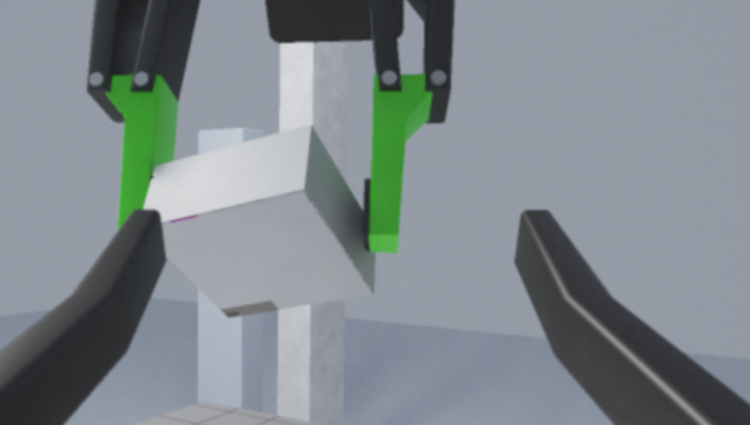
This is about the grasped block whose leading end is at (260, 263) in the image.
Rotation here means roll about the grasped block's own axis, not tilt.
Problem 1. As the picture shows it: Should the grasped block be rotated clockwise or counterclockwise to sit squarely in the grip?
clockwise
